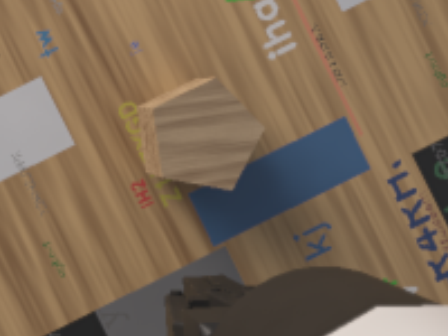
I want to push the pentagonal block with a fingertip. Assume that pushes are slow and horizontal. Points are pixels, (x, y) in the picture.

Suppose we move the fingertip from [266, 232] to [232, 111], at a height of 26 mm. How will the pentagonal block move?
It slides, and turns counterclockwise by about 30° (seen from above).
